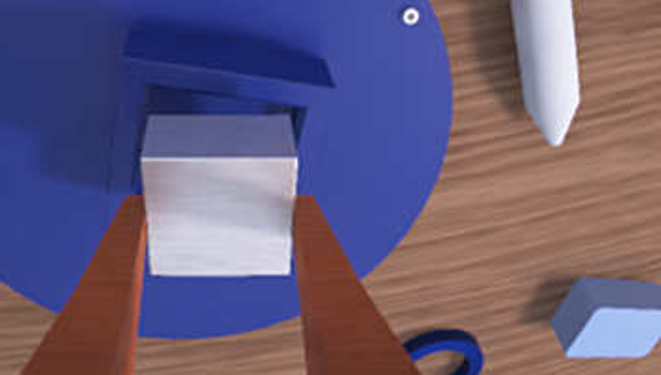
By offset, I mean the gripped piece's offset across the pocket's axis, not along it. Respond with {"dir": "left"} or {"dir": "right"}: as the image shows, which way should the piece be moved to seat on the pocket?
{"dir": "left"}

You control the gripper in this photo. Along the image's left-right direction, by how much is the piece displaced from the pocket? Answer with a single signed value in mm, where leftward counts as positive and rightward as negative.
-2 mm

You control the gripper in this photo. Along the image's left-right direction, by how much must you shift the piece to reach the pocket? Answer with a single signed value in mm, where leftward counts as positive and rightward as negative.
+2 mm

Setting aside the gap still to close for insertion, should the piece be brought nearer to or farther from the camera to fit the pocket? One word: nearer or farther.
farther

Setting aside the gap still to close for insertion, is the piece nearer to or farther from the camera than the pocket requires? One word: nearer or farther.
nearer

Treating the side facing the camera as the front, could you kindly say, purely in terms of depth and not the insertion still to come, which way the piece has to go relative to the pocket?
Toward the back

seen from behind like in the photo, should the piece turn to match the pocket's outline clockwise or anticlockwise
clockwise
